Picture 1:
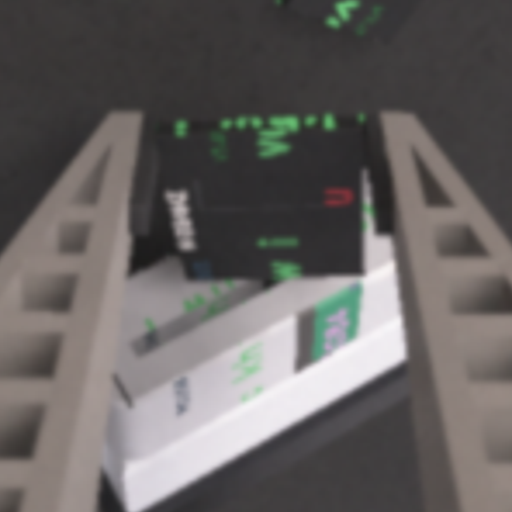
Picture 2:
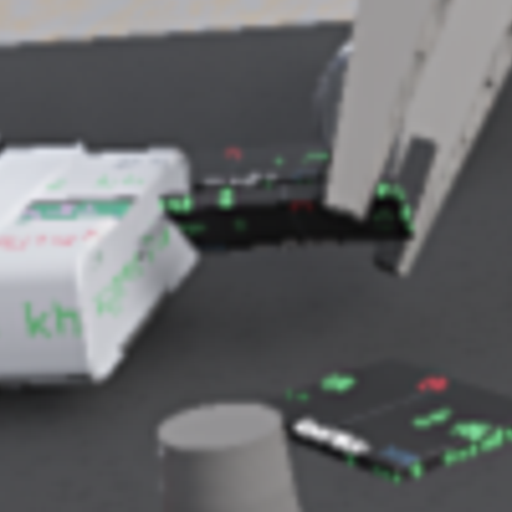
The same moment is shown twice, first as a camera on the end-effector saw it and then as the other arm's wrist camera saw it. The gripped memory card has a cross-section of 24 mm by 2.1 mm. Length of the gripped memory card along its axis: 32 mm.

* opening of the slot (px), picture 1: [214, 308]
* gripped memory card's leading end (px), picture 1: [275, 273]
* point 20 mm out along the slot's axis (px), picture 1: [210, 219]
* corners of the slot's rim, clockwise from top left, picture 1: [128, 342], [285, 261], [296, 275], [137, 358]
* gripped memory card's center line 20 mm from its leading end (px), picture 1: [265, 186]
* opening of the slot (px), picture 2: [160, 226]
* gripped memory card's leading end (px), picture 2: [177, 225]
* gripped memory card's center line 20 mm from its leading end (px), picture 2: [320, 215]
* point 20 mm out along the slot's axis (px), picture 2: [296, 219]
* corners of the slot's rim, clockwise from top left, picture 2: [180, 193], [182, 211], [139, 261], [136, 242]
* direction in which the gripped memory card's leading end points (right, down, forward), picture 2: [-0.99, 0.05, 0.12]
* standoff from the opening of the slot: 5.0 mm
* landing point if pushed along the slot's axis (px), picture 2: [143, 226]
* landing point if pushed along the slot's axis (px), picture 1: [275, 293]
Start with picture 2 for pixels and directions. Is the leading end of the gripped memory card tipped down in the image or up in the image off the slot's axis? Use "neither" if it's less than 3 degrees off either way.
neither
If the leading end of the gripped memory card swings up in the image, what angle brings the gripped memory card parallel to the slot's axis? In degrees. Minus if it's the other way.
1
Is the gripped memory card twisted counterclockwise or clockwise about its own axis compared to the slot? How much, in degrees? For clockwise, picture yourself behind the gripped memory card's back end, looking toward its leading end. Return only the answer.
32 degrees clockwise
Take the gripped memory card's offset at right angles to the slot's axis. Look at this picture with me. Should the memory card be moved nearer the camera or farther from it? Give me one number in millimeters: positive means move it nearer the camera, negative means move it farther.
-8.6 mm
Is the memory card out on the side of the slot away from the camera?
No
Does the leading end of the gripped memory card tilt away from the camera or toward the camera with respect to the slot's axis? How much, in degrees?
5 degrees toward
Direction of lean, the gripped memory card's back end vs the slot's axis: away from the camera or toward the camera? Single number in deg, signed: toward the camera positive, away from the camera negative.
-5
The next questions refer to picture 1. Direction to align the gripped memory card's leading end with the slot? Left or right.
left
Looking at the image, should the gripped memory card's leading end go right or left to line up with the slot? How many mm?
8.3 mm left
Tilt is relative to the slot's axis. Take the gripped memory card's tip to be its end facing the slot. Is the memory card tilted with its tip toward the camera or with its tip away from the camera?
It's tilted 2° with its tip away from the camera.
